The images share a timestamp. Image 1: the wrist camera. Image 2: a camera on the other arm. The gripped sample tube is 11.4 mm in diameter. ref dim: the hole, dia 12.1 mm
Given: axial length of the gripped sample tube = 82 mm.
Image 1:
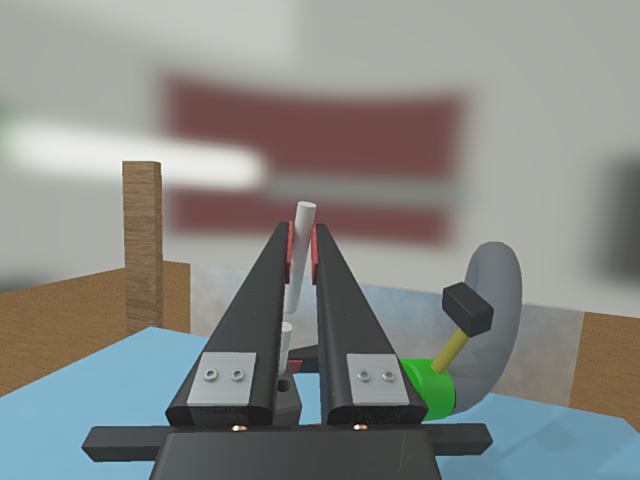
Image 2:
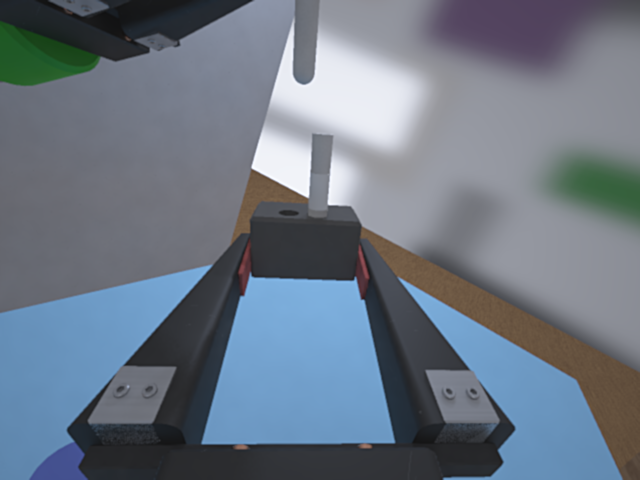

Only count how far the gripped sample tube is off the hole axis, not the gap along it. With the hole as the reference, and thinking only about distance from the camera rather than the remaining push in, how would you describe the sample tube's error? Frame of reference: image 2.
Further from the camera than the target

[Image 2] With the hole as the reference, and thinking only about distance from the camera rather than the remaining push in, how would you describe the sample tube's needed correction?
Closer to the camera

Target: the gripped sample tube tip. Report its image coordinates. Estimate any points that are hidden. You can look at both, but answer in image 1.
(289, 312)

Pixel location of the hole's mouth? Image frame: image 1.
(282, 385)

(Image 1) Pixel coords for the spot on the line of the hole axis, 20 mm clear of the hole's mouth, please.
(285, 367)

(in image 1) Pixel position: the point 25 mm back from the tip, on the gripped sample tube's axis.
(294, 282)

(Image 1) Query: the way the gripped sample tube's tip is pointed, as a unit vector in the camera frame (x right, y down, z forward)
[-0.18, 0.92, 0.35]

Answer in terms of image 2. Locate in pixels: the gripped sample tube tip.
(303, 84)

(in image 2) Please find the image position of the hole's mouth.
(288, 212)

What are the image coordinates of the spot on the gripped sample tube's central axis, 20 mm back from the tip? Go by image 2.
(305, 37)

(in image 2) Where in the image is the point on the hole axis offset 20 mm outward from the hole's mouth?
(289, 178)

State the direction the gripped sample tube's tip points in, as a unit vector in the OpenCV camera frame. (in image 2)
[-0.08, 0.92, 0.39]

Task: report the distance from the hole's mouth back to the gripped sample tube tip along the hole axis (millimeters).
67.8

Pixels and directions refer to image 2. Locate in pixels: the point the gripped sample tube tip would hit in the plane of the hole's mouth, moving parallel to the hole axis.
(297, 212)

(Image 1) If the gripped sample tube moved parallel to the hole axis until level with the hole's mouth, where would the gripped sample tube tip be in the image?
(278, 380)
